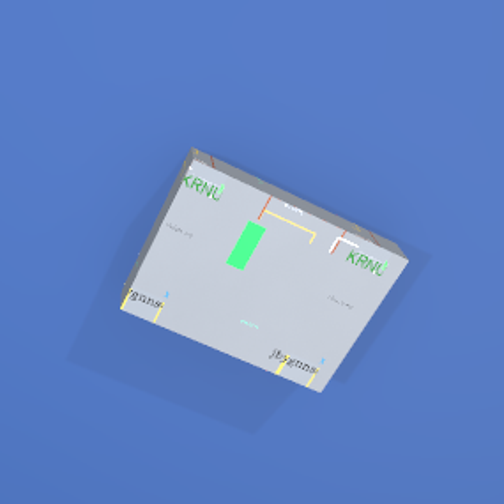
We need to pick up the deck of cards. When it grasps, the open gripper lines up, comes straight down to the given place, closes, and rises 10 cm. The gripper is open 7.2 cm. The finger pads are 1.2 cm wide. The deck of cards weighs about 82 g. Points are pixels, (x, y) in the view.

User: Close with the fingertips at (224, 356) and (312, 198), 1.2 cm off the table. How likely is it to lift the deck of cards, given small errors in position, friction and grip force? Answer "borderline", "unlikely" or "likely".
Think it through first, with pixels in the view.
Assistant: Way in: clear.
The fingers overlap it by 0.6 cm from their tips.
Width at the pads: 6.3 cm
Once gripped, the pads press on it head-on.
Weight: about 82 g
Center of mass: (259, 276), 0.3 cm horizontally from the middle of where it's gripped
The pads can hold that.
Answer: likely
